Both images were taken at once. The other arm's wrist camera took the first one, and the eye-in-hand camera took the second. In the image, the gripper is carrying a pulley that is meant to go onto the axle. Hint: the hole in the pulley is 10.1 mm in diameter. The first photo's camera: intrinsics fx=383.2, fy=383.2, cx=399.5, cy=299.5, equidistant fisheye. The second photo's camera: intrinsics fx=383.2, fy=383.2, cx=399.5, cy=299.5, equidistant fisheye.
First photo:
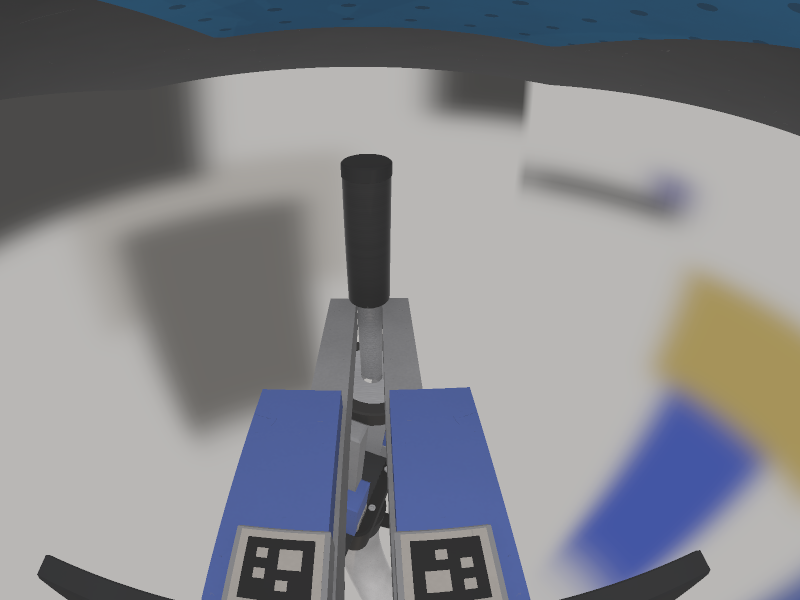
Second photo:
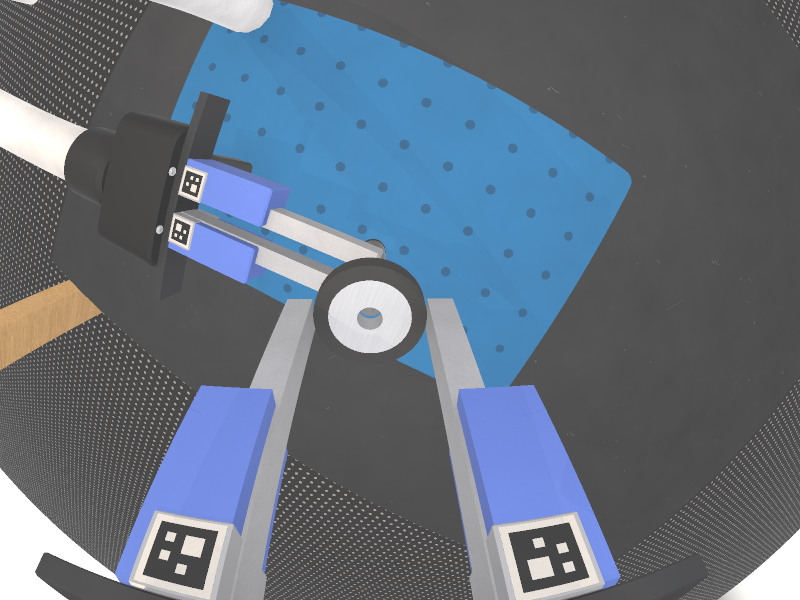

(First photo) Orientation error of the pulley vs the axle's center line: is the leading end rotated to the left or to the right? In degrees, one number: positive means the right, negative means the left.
6
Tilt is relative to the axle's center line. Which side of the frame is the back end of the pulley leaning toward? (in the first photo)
Left
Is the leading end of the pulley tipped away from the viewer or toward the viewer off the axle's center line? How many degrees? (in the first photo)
toward, 2°
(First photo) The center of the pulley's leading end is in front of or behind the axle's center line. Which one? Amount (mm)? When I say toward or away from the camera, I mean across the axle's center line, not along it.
0 mm
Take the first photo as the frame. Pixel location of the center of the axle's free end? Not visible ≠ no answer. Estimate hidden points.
(371, 371)
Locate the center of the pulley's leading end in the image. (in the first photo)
(371, 374)
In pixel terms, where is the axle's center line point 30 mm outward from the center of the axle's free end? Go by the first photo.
(373, 408)
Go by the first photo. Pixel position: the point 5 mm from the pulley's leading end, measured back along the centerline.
(371, 381)
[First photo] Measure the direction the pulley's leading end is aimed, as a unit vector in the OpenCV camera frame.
[0.13, -0.76, -0.64]
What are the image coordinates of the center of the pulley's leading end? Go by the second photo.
(370, 307)
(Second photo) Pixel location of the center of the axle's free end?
(370, 305)
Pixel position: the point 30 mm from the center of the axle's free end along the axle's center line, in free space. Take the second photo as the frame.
(369, 337)
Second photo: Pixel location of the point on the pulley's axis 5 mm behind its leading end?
(370, 313)
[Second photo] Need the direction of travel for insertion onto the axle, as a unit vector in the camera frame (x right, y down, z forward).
[-0.06, -0.36, 0.93]
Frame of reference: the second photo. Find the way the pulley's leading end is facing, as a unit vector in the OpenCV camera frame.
[-0.05, -0.46, 0.89]
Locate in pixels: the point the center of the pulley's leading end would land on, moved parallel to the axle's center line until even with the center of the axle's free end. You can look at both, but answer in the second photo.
(370, 305)
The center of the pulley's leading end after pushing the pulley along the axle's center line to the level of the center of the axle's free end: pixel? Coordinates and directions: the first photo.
(371, 371)
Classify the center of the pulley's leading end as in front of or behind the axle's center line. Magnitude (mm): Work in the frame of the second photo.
0 mm
